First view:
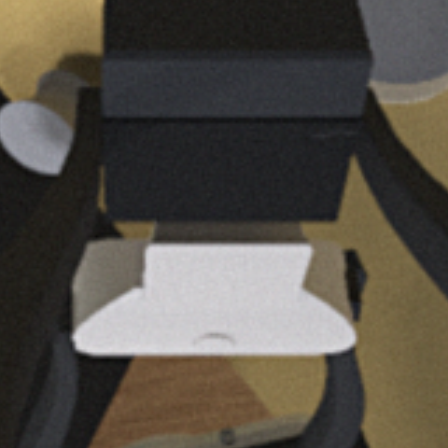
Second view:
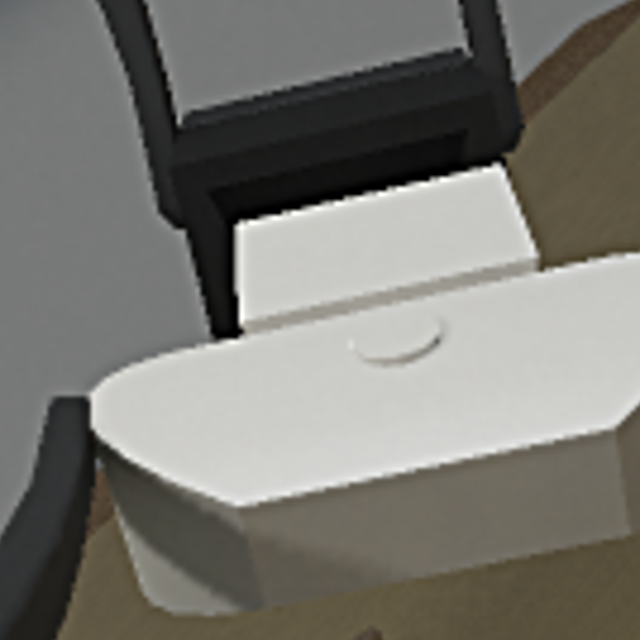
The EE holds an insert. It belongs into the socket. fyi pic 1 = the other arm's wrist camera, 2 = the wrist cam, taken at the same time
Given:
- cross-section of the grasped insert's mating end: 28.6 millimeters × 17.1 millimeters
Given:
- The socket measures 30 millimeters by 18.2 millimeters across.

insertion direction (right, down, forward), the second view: [0.01, -0.35, 0.94]

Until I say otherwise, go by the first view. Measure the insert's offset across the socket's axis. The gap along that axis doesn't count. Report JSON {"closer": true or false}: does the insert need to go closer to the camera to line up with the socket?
{"closer": true}

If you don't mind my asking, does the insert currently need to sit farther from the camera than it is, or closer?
closer
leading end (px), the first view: (226, 204)
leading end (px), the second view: (382, 262)

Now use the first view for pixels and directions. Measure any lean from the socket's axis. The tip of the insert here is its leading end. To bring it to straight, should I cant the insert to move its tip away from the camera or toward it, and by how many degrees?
Tip away from the camera, 9.3°

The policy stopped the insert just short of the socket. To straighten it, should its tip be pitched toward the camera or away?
Its tip should be pitched away from the camera.
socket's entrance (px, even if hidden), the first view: (215, 165)
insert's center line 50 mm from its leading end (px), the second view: (433, 510)
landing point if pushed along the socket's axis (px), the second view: (377, 237)
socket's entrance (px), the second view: (353, 237)
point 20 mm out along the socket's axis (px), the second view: (360, 284)

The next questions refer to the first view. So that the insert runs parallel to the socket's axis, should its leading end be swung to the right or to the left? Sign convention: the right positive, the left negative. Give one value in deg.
-1.6
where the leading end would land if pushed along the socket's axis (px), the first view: (231, 162)
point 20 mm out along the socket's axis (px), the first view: (208, 240)
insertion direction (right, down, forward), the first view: [0.00, -0.71, -0.70]
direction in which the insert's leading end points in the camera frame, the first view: [0.00, -0.59, -0.81]

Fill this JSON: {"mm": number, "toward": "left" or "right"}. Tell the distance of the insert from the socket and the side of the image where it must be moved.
{"mm": 2.5, "toward": "left"}

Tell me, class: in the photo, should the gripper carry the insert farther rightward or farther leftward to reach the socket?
It should carry it farther leftward.

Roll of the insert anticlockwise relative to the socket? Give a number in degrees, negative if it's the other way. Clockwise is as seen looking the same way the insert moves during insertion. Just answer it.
-0.2
